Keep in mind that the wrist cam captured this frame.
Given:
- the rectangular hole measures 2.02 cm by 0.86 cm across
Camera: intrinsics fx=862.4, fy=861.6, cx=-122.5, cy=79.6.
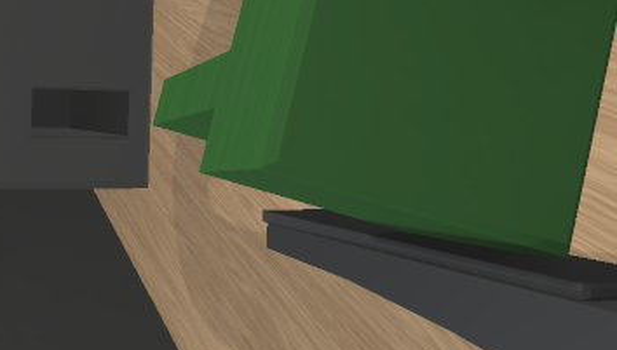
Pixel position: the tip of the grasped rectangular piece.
(218, 119)
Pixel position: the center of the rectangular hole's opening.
(82, 113)
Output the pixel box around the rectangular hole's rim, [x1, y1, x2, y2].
[32, 89, 130, 136]
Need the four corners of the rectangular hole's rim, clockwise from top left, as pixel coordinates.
(33, 89), (130, 91), (129, 136), (32, 135)
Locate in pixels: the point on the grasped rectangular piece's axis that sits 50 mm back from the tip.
(394, 78)
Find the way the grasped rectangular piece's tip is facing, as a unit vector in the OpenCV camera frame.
[0.05, 0.13, 0.99]
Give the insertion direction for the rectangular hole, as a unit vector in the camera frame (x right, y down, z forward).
[-0.25, -0.01, 0.97]
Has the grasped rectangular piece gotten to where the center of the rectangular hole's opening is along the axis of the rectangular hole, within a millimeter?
No
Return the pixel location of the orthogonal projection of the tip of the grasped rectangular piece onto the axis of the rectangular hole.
(180, 122)
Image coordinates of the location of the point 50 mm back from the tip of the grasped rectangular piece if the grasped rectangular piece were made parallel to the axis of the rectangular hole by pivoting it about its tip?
(536, 146)
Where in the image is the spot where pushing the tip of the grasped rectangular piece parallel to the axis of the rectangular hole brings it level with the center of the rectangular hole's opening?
(114, 110)
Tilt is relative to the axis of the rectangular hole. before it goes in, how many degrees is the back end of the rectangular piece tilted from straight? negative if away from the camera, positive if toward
+17.7°
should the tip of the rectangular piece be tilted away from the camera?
no
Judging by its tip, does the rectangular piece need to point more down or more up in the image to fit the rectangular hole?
up
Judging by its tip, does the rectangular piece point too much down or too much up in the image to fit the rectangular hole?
down
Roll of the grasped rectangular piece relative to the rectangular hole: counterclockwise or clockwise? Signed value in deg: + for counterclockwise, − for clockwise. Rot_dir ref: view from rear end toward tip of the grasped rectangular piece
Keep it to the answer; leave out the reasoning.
-15.7
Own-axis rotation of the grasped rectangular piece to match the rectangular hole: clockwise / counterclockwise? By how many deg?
Counterclockwise, 15.7°
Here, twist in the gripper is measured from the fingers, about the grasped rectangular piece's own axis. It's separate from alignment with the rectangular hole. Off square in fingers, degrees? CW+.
+14.6°
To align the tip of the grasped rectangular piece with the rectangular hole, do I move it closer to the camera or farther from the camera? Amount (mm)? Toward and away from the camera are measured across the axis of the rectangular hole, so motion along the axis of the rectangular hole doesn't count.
Closer, 7 mm
